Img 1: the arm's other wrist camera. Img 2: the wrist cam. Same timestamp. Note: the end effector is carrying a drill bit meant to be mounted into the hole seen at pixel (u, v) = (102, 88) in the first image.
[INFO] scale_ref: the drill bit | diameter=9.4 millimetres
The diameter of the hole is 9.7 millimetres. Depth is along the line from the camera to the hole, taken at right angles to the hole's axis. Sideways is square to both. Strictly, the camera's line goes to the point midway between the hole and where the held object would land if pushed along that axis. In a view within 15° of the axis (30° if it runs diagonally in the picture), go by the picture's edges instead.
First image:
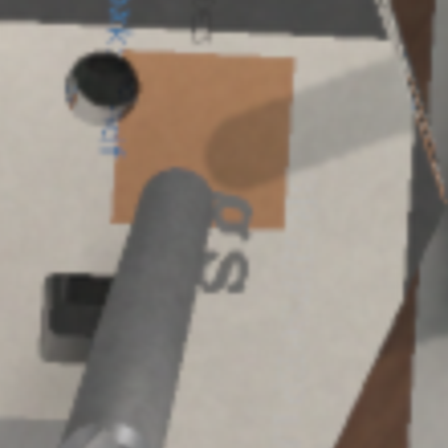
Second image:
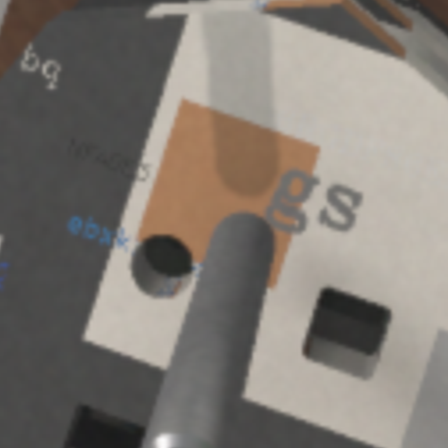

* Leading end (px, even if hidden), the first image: (177, 200)
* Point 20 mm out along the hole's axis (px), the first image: (73, 151)
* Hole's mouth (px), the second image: (162, 266)
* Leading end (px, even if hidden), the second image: (244, 240)
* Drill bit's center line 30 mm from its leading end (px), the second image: (207, 375)
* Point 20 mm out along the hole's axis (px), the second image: (118, 342)
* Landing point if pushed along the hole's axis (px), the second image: (254, 218)
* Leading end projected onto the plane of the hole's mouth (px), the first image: (183, 177)
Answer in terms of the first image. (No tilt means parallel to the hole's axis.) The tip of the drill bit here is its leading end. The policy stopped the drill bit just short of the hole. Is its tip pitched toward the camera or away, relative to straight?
Its tip is pitched toward the camera.
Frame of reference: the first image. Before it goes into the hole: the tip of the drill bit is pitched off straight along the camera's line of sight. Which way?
Toward the lens
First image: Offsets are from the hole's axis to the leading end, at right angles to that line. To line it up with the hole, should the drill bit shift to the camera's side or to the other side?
the camera's side
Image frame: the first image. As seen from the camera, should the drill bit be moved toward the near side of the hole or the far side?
near
